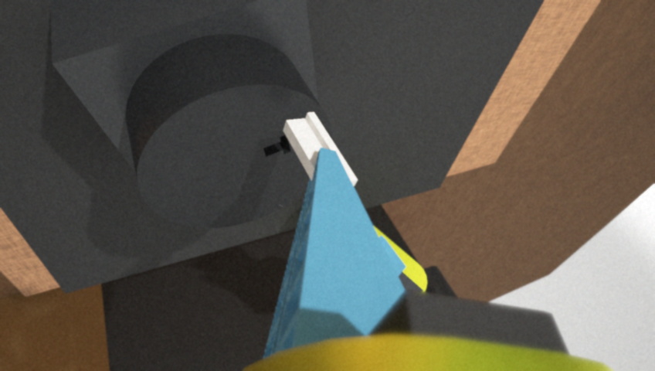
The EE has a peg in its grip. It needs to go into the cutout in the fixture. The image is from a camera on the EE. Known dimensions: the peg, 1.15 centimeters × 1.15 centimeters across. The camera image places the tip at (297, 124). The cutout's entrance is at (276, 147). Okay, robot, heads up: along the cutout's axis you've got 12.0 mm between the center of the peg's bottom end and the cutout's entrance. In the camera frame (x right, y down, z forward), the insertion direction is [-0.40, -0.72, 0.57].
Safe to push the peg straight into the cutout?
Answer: Not yet. Tilt the peg's rear end 5° nearer to the camera, pivoting on its tip. Turn it 23° anticlockwise, as seen from its rear end. Shift the peg 13 mm to the left and 20 mm further from the camera. Then slide it straight in.

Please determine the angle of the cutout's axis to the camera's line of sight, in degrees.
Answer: 48

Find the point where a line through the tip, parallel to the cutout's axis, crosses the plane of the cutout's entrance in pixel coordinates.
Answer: (286, 105)
